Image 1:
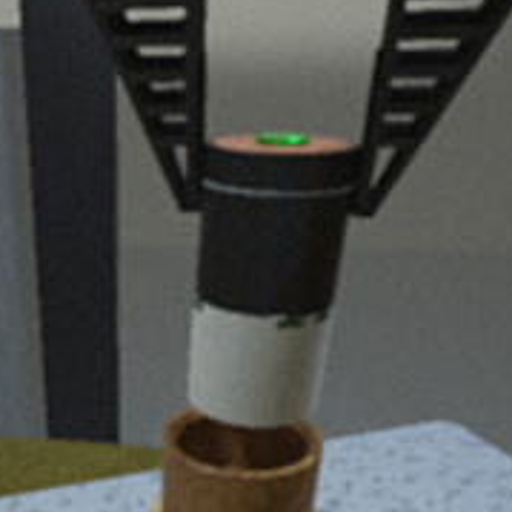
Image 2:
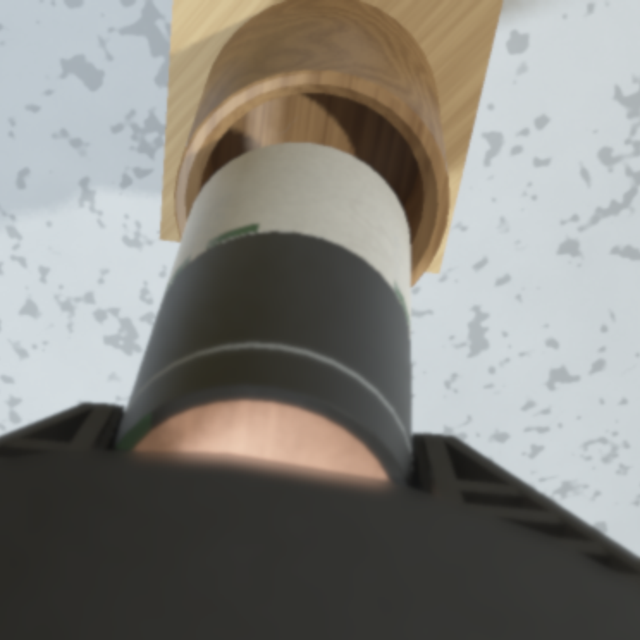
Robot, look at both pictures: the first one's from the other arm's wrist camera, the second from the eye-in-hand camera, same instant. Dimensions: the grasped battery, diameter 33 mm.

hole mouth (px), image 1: (242, 434)
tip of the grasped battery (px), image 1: (251, 398)
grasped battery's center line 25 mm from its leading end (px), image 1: (262, 305)
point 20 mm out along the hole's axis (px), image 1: (248, 364)
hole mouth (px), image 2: (309, 210)
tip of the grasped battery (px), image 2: (296, 250)
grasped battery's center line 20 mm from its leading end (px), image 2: (285, 319)
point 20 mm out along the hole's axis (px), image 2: (303, 272)
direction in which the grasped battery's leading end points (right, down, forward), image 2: [0.14, -0.63, 0.76]
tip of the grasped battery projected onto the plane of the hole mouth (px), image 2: (299, 221)
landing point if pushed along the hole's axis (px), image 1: (248, 432)

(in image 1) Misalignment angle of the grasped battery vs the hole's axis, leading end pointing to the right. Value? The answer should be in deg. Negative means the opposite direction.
-1.2

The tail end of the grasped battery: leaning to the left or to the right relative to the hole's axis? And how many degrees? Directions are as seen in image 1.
1.2 degrees right

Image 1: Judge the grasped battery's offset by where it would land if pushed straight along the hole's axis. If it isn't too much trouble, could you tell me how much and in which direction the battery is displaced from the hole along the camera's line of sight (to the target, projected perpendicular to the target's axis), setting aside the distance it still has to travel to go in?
2 mm away from the camera

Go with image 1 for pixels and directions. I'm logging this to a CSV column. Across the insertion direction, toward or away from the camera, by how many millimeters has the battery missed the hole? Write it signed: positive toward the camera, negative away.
-2

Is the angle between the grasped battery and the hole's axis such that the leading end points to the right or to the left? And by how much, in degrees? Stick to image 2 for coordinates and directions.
1.2 degrees right

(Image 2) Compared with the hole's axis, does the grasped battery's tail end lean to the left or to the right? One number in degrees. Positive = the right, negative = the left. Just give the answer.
-1.2
